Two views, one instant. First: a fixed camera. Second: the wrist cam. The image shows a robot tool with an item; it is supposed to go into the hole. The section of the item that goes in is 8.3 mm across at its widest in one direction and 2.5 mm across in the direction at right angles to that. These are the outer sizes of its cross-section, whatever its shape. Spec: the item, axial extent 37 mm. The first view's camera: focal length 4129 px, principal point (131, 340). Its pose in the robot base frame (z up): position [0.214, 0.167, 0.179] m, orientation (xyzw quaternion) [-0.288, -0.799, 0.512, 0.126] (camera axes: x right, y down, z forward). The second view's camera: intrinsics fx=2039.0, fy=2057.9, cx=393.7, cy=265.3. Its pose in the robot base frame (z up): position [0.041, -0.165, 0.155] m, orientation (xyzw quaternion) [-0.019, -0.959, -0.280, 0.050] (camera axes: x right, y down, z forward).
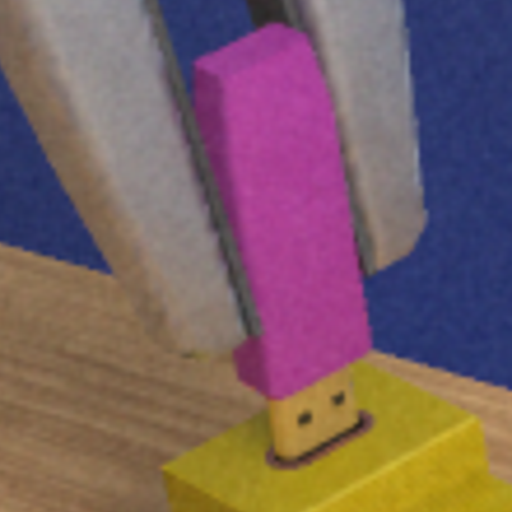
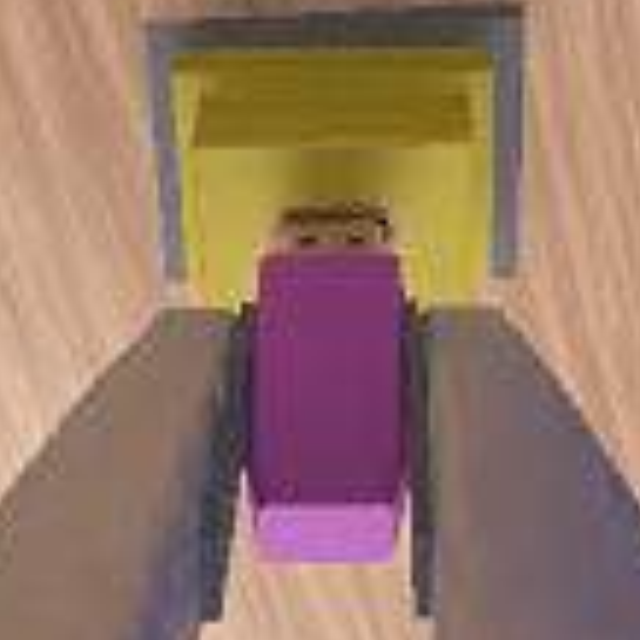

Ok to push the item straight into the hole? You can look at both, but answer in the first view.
Yes. It's lined up and straight, so guide it straight in.
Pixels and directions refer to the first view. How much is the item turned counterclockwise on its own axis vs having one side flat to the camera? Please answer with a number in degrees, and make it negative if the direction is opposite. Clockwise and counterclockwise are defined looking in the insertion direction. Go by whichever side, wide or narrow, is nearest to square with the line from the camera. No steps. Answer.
34
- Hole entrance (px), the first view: (320, 439)
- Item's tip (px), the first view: (317, 438)
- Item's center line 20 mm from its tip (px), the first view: (281, 230)
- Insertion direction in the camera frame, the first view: [0.17, 0.85, 0.49]
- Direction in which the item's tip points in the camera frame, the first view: [0.17, 0.86, 0.49]
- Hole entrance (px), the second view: (334, 232)
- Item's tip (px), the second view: (332, 232)
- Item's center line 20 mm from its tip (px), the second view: (329, 382)
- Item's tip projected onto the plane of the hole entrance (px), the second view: (332, 231)
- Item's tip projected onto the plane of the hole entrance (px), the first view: (318, 439)
